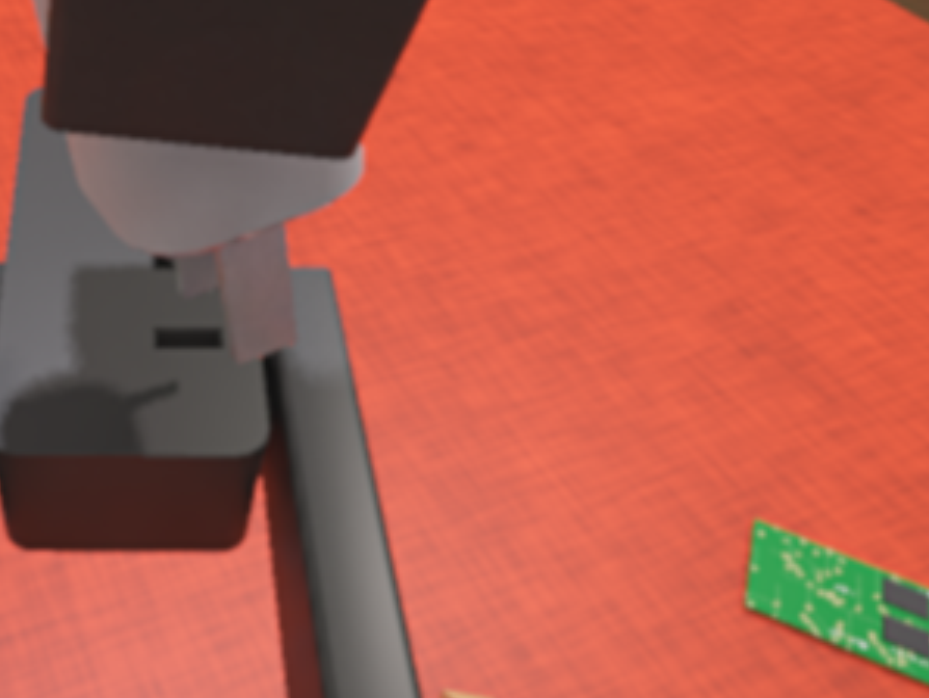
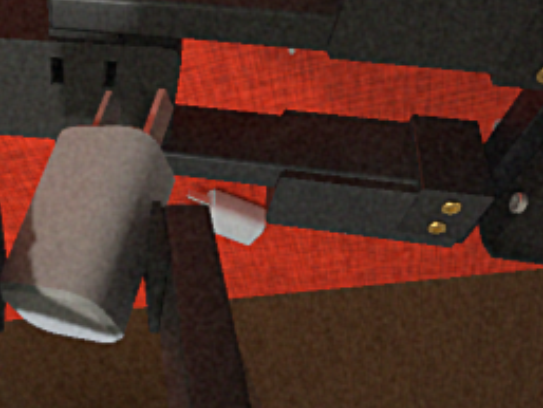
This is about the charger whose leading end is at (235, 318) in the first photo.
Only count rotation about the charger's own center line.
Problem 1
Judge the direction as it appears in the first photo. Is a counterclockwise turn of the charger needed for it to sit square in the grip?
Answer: no

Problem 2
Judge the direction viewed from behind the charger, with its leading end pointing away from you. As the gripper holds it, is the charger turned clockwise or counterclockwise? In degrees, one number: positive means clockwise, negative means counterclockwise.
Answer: -25

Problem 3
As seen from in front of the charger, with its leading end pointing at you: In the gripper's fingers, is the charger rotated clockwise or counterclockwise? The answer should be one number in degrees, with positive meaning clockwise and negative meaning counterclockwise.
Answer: 25
